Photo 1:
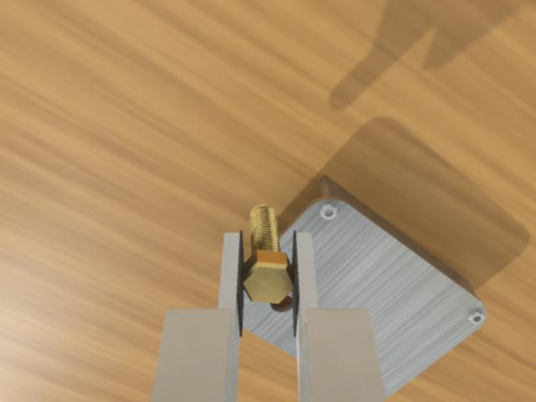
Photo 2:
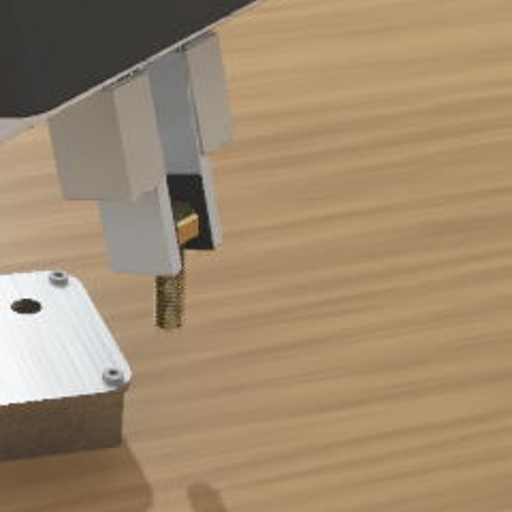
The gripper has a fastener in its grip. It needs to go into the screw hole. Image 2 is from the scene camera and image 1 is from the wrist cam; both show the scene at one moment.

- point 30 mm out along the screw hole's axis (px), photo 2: (29, 203)

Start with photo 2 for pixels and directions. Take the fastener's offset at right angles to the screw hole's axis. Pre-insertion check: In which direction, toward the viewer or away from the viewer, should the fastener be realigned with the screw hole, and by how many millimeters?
Away from the viewer, 17 mm

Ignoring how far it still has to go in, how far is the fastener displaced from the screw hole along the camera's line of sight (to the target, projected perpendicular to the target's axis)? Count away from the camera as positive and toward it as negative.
-17 mm
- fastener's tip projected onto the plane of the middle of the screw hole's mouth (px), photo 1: (263, 204)
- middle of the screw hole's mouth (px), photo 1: (281, 303)
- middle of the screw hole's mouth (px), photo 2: (26, 306)
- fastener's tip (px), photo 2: (168, 324)
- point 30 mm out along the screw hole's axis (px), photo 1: (284, 369)

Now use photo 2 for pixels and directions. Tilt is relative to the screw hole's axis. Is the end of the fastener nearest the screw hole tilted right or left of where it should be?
right

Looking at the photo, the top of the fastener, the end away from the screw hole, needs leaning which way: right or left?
right
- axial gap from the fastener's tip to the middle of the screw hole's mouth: 7 mm
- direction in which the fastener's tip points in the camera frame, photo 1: [-0.05, -0.51, 0.86]
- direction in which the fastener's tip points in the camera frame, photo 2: [0.05, 0.81, 0.58]
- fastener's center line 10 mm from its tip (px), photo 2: (168, 289)
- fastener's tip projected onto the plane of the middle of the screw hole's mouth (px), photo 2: (166, 347)
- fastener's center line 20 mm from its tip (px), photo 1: (266, 255)
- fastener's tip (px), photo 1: (263, 215)
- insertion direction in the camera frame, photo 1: [0.00, -0.47, 0.88]

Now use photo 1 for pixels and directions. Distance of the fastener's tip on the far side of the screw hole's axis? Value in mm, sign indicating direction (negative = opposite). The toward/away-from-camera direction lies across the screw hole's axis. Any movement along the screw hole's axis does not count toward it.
-40
